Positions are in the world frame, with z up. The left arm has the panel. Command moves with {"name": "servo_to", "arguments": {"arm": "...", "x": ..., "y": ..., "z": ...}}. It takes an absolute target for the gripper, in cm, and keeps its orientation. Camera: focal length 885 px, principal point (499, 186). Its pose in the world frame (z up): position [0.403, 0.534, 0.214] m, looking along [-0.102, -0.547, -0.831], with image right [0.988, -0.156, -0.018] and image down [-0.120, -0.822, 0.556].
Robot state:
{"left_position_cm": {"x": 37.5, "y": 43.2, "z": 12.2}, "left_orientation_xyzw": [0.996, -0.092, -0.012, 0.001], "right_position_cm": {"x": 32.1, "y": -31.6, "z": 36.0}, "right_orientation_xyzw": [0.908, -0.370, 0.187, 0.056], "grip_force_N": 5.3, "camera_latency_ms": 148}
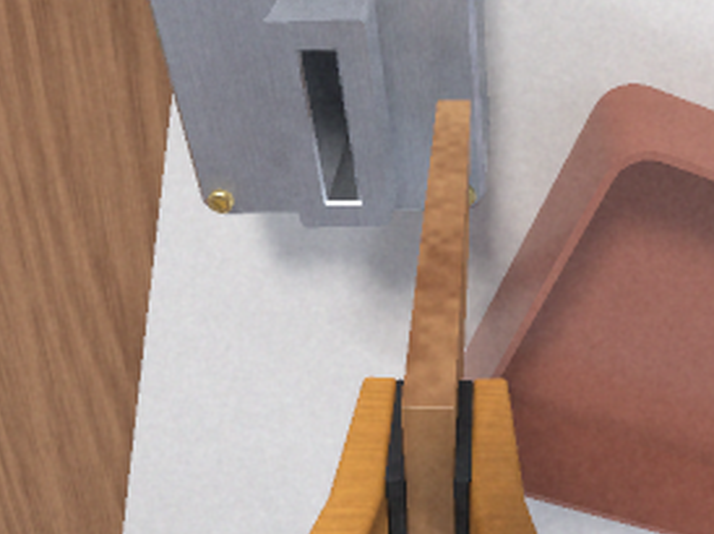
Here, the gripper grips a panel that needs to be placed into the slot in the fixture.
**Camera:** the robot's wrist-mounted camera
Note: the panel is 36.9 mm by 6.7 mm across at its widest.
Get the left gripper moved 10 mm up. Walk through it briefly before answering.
Now at {"x": 37.5, "y": 43.2, "z": 12.2}
Move by {"x": 0.0, "y": 0.0, "z": 1.0}
x: 37.5 + 0.0 = 37.5
y: 43.2 + 0.0 = 43.2
z: 12.2 + 1.0 = 13.2
Answer: {"name": "servo_to", "arguments": {"arm": "left", "x": 37.5, "y": 43.2, "z": 13.2}}
